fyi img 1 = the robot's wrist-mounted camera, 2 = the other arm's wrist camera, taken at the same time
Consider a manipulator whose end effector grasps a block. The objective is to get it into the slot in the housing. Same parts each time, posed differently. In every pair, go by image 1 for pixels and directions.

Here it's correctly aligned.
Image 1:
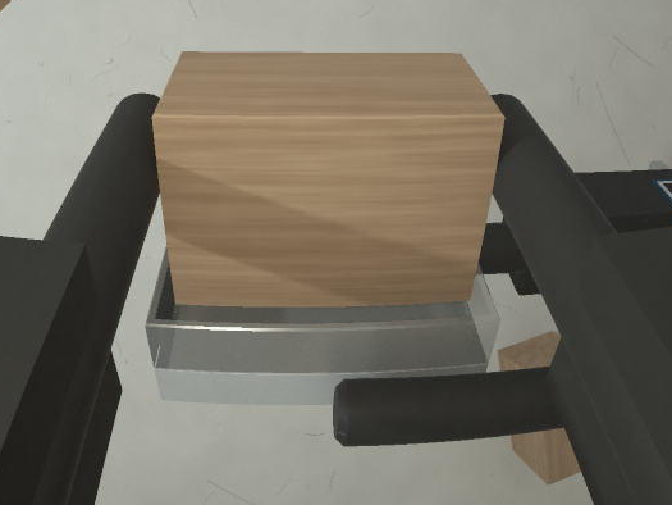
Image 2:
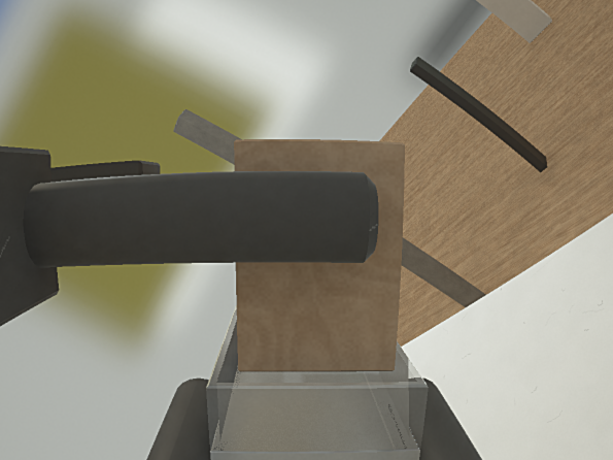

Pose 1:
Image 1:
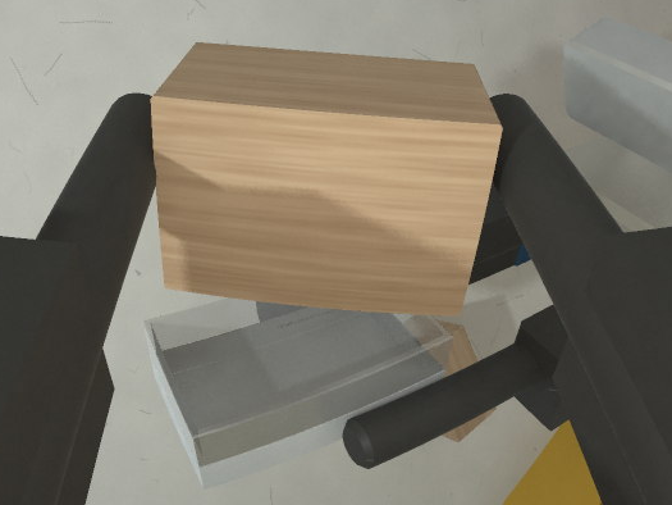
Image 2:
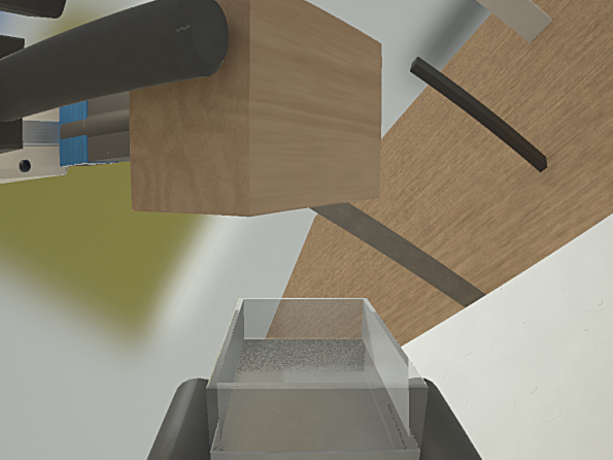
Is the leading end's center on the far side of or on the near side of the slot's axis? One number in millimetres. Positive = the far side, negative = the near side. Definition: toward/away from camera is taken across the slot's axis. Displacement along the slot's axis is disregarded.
-7.3

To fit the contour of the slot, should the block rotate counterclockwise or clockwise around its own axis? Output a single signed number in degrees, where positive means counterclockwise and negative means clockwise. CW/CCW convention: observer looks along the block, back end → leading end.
+32.3

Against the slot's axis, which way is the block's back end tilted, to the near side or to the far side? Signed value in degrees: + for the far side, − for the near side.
+1.4

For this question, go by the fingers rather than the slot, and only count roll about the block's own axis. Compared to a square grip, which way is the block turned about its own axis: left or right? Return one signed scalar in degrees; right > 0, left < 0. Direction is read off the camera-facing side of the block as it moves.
-6.5
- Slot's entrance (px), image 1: (296, 333)
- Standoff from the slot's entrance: 29.8 mm

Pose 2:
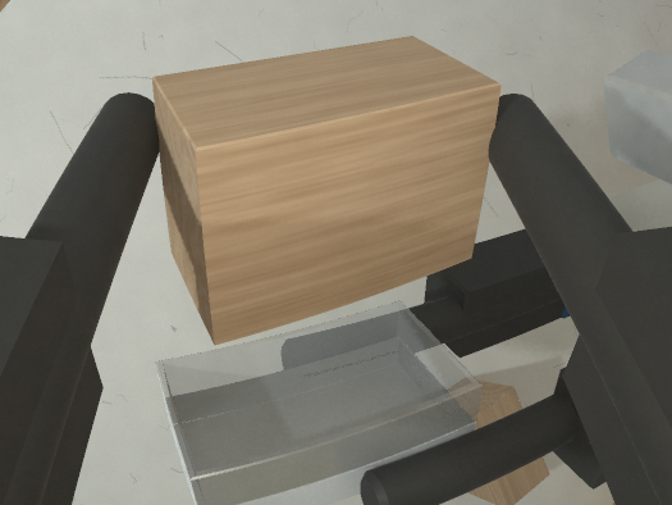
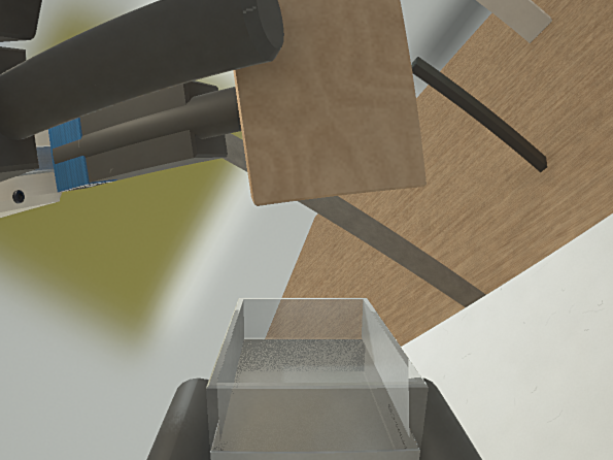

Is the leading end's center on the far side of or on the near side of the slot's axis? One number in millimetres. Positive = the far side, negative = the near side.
+2.7

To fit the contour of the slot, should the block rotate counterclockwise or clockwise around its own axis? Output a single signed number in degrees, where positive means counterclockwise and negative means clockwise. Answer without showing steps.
-4.1

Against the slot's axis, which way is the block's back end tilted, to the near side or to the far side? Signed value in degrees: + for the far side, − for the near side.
-7.2

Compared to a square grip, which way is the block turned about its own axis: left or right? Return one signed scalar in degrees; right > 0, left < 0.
+24.3
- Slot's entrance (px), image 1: (313, 379)
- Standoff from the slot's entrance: 31.8 mm

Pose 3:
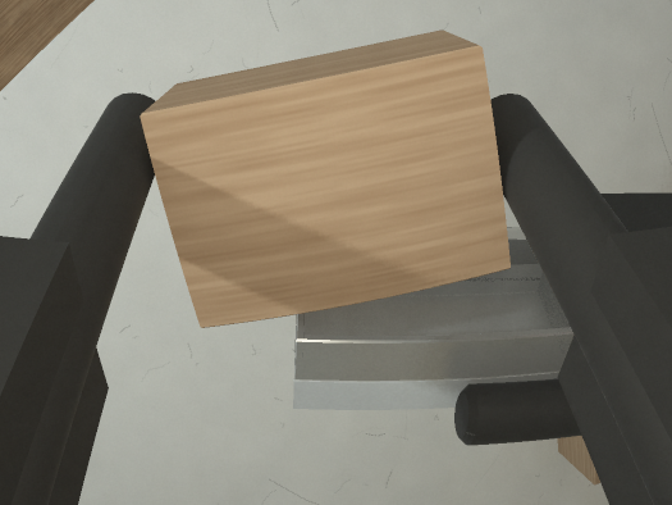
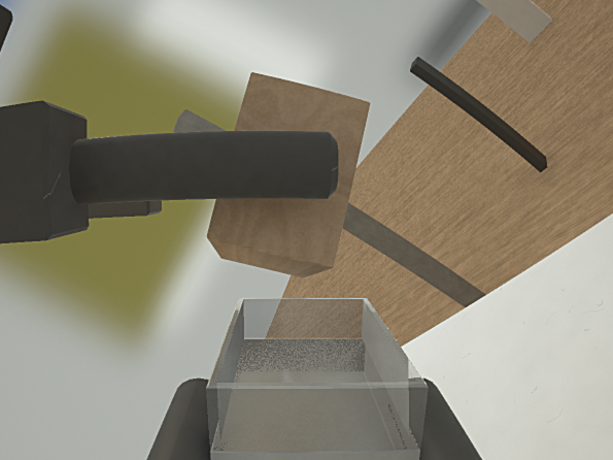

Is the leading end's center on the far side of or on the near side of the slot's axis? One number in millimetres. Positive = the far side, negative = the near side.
-15.5

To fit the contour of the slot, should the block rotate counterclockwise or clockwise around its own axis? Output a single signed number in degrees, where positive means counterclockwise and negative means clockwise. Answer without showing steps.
-2.4

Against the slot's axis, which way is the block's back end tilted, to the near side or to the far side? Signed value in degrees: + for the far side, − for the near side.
+10.7

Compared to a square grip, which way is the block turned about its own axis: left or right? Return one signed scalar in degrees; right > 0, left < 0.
-1.4
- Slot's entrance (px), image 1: (446, 278)
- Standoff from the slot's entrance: 12.3 mm

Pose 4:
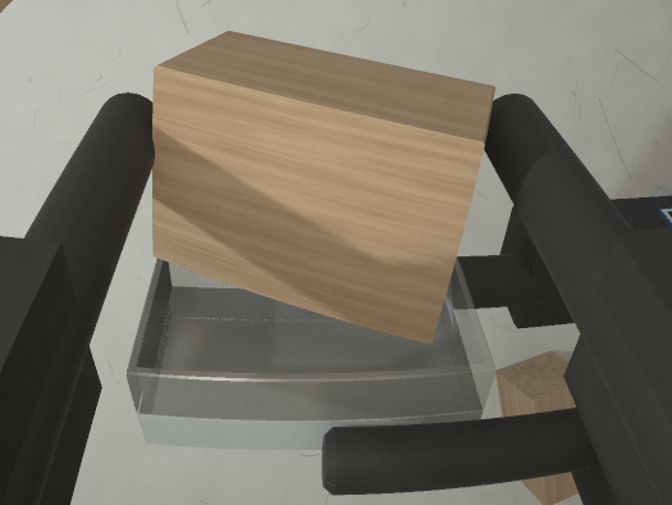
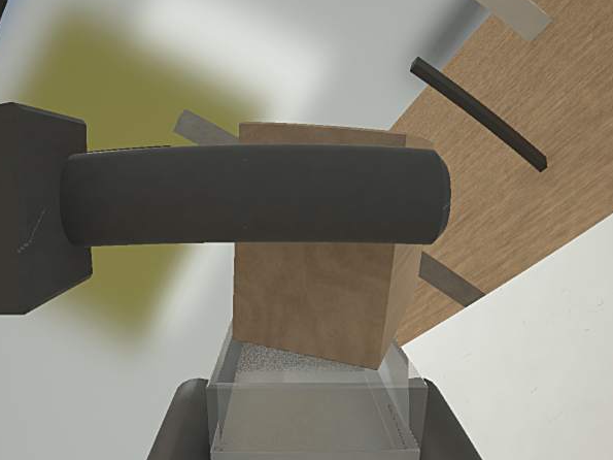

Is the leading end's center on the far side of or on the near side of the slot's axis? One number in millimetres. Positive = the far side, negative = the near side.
+7.6

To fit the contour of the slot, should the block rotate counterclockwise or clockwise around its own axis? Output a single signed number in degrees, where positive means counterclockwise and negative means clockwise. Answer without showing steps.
+21.3

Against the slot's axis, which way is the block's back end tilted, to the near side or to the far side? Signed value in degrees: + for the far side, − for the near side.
+3.5

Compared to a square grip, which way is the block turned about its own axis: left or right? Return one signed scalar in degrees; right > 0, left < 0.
-21.2
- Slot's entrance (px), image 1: (310, 306)
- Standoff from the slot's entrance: 4.9 mm

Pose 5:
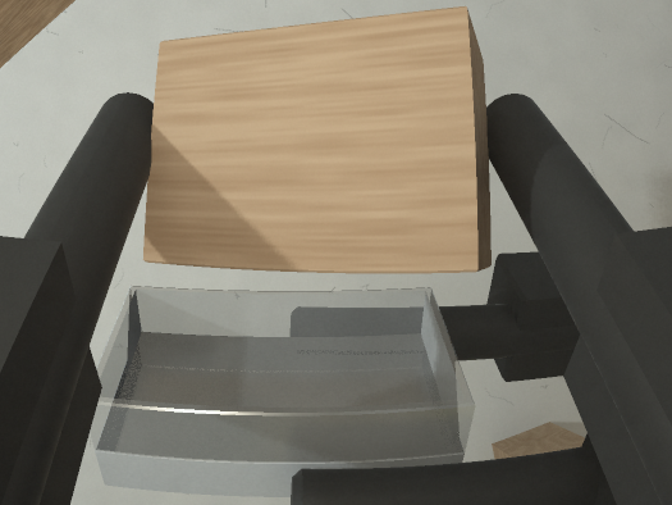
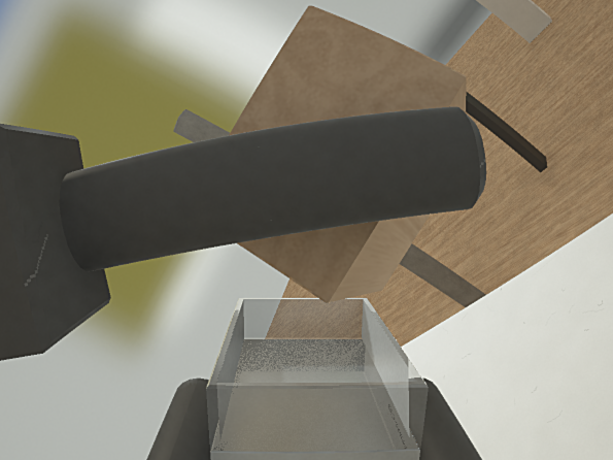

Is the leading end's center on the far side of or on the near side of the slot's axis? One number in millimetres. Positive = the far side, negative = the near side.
-1.3

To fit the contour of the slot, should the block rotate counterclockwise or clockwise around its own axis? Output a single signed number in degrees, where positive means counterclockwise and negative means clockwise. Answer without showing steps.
+22.4

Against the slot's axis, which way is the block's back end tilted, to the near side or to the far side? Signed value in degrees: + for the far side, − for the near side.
+30.1

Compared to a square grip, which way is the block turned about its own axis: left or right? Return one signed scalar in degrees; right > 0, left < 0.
-22.0
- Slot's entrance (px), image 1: (279, 344)
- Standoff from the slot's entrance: 18.0 mm
